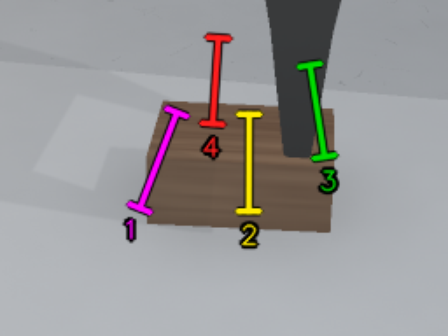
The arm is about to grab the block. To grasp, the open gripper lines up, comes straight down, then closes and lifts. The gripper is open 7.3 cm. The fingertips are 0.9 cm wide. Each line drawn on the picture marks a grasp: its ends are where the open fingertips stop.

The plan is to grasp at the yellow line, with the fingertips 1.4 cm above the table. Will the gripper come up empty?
No.
